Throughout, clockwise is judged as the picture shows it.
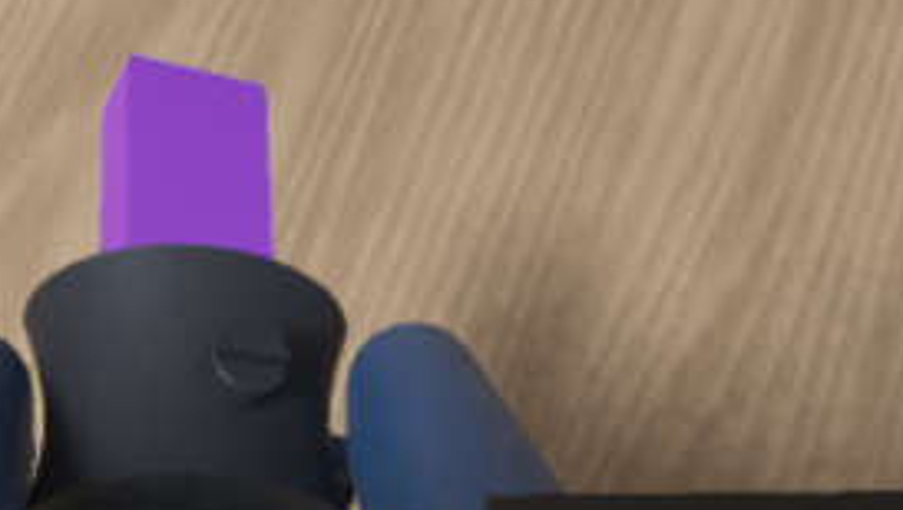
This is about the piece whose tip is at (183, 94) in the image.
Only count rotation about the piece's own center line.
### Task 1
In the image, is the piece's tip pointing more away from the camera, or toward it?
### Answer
away
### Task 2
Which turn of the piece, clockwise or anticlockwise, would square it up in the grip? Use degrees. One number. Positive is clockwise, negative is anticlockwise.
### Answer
-20
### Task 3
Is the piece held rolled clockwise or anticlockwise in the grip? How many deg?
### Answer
20 degrees clockwise
